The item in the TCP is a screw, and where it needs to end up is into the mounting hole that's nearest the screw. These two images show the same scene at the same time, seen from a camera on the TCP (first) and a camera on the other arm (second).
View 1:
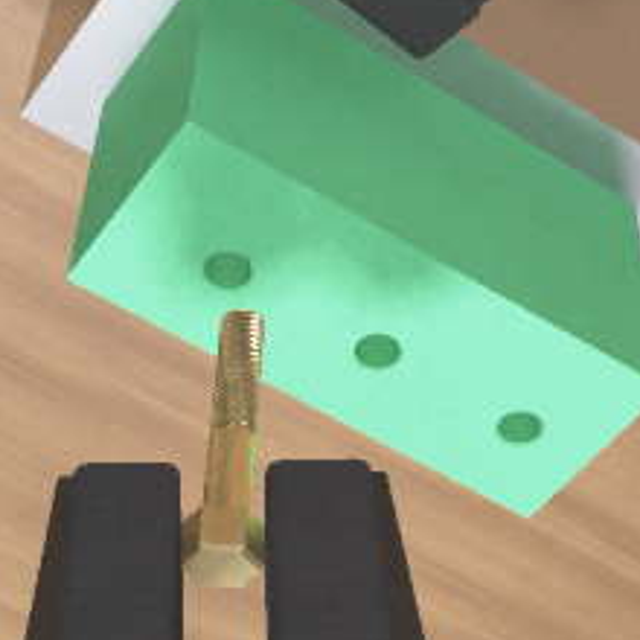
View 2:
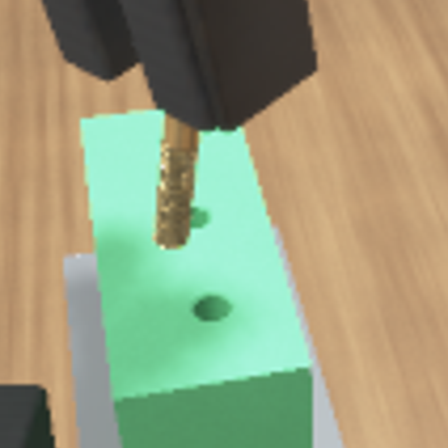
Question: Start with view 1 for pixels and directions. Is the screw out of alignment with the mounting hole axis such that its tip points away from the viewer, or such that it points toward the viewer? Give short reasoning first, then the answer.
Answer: If it were straight, the screw would be seen about 40° from end-on
It's seen about 52° from end-on
Its tail end leans 52 - 40 = 12° away from the viewer, so its tip points toward the viewer
Final answer: Toward

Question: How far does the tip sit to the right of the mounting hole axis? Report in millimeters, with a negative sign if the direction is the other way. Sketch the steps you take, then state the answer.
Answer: Tip at (243, 321), mounting hole at (227, 273)
Gap along the axis ≈ 10.6 mm
Pushed straight in, it lands at (249, 246)
Its miss has a component of 19.4 px to the right
Scale that way ≈ 10.94 px/mm
Offset = 19.4 / 10.94 = 1.8 mm
Final answer: 1.8

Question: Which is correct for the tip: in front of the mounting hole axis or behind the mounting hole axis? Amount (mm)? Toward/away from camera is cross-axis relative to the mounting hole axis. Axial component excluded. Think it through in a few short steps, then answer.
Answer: View 1: tip at (243, 321), mounting hole at (227, 273)
View 2: tip at (170, 240), mounting hole at (212, 306)
Let g be the gap along the axis, d the offset away from view 1's camera, and s the offset to the right in view 1
s ≈ 1.8 mm
In view 1 it looks 4.0 mm out along the axis: 0.62 g + 0.78 d - 0.01 s = 4.0
In view 2 it looks -3.7 mm across the axis (right is positive): 0.84 d - 0.54 s = -3.7
Solving: g = 10.6 mm, d = -3.2 mm
Final answer: In front, 3.2 mm
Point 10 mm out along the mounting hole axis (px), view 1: (220, 343)
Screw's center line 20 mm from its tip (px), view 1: (225, 519)
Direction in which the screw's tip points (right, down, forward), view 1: [0.06, -0.76, 0.65]
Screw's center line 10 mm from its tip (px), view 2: (178, 160)
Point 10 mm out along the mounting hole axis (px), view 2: (205, 240)
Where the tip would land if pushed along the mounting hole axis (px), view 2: (179, 311)
